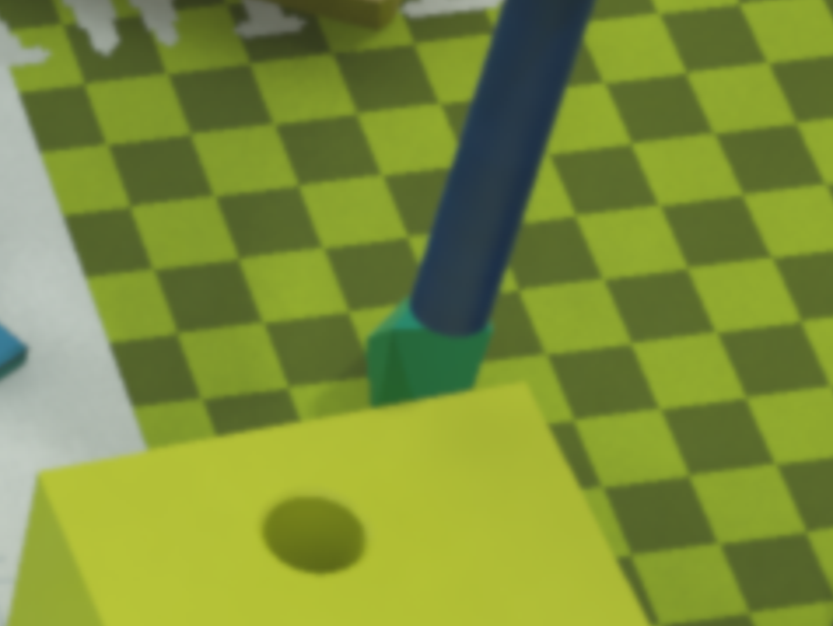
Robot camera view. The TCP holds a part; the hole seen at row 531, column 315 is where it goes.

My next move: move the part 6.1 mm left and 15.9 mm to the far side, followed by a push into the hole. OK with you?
Not yet. That move goes the wrong way. Swing the part's top 5° to the near side, pivoting on its tip. Move the part 6.1 mm left and 15.9 mm to the near side. Then guide it straight in.

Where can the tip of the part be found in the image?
(449, 308)

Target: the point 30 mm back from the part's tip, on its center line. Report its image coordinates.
(536, 41)

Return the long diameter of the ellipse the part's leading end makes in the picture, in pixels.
84 px

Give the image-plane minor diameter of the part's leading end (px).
55 px

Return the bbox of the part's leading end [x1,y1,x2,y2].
[408, 280, 491, 337]

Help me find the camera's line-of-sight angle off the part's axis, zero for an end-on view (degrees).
50°

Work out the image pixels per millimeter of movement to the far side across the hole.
8.4

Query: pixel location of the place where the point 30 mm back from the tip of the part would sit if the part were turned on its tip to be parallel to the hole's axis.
(522, 57)

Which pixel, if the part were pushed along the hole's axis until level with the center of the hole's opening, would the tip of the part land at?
(417, 420)
